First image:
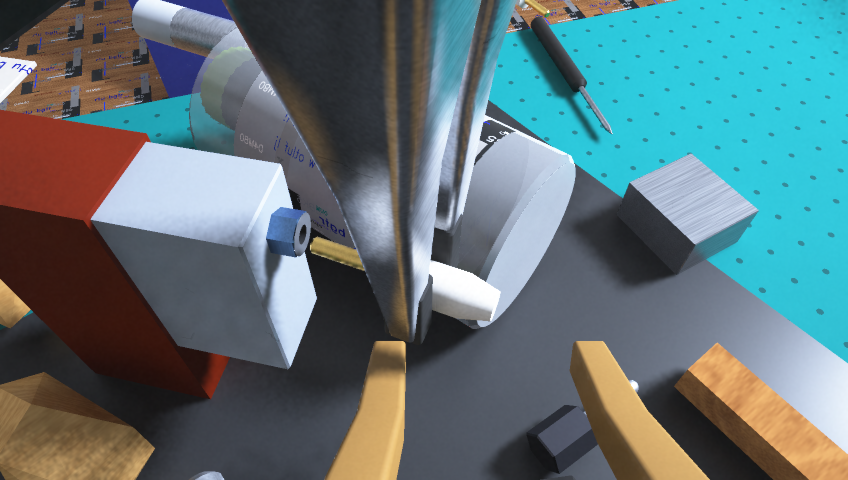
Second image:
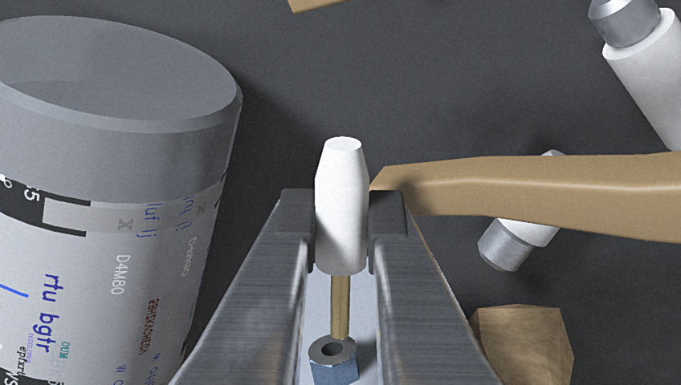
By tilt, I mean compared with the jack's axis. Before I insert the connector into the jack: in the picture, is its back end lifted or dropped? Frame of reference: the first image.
Dropped
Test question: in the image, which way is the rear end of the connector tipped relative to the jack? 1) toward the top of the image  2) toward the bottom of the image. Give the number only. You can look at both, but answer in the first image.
2
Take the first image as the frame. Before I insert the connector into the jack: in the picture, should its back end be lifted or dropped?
Lifted
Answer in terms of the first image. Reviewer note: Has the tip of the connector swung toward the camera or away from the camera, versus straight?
The tip has swung 5.3° away from the camera.
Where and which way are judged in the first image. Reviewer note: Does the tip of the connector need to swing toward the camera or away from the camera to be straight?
The tip needs to swing 5.3° toward the camera.
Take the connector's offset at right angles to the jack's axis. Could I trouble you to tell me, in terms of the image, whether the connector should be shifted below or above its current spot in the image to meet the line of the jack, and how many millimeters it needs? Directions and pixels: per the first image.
Above, 1.7 mm
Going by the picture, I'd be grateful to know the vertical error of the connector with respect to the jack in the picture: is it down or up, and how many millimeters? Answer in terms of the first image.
Down, 1.7 mm
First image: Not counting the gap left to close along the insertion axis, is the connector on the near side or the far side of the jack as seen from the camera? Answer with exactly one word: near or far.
near
